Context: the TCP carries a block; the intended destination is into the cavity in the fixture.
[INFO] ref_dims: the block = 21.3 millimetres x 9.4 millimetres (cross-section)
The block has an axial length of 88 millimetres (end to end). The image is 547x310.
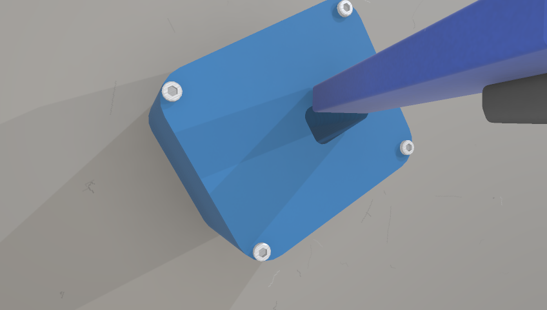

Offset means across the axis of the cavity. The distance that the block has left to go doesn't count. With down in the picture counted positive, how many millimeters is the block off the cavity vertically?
-4.5 mm

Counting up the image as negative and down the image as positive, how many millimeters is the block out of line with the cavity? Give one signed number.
-4.5 mm

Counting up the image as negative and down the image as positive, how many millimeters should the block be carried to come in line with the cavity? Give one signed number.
+4.5 mm

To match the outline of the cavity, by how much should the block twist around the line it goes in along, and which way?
Anticlockwise, 29°.

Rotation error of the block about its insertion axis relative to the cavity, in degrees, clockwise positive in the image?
+29

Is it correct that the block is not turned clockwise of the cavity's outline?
No

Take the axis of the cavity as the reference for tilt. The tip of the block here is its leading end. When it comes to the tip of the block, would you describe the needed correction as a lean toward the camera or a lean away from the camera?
Toward

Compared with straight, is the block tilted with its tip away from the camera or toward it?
It's tilted with its tip away from the camera.

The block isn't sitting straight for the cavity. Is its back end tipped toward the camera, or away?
Toward
